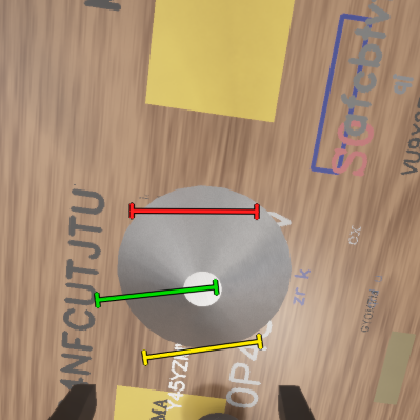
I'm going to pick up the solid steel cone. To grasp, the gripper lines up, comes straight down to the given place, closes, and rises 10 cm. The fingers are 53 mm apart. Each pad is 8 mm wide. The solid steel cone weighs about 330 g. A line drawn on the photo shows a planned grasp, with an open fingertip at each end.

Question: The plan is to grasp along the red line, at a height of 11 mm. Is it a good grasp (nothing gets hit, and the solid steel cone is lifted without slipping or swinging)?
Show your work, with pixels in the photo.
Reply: Open fingertips: [131, 210] and [256, 211]
Way in: clear.
Between the pads: nothing. They close 3 mm short of it.
Answer: No.
